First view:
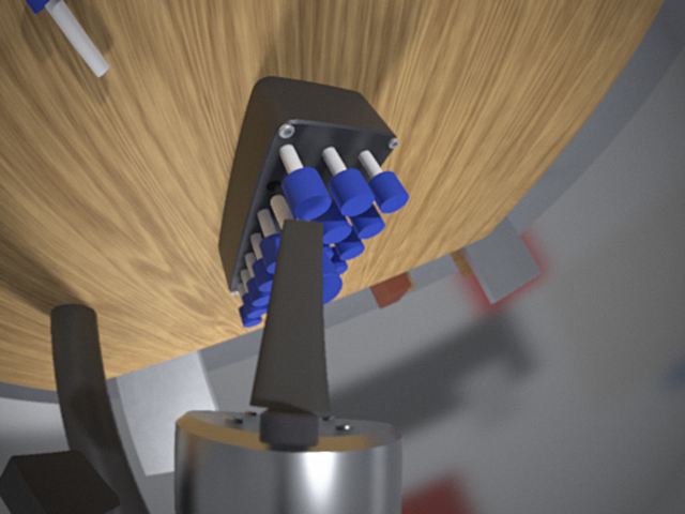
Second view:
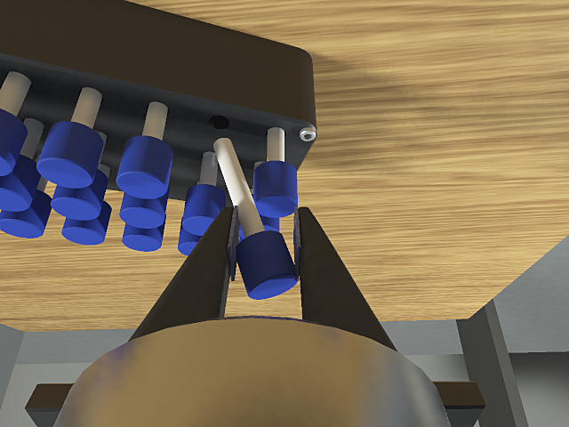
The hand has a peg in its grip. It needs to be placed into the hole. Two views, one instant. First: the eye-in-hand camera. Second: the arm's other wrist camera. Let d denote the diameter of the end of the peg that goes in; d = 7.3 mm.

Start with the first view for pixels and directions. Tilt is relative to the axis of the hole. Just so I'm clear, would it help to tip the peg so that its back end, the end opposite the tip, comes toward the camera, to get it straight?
No
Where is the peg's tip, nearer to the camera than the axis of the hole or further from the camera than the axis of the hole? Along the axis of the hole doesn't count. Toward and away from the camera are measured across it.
Nearer
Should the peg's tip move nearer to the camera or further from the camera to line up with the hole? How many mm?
Further, 3 mm
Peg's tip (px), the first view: [277, 201]
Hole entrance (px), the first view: [273, 185]
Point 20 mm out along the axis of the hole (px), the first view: [284, 214]
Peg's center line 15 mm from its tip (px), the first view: [285, 217]
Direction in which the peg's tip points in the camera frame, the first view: [-0.41, -0.65, 0.64]
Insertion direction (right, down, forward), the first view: [-0.40, -0.84, 0.36]
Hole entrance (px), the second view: [219, 122]
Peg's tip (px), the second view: [222, 144]
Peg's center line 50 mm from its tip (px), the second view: [261, 253]
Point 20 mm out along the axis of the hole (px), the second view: [215, 161]
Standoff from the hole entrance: 13 mm
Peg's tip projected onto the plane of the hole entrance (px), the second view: [224, 119]
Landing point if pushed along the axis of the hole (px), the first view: [270, 183]
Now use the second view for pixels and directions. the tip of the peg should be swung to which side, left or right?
right
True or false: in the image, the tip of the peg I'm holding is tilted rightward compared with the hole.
False
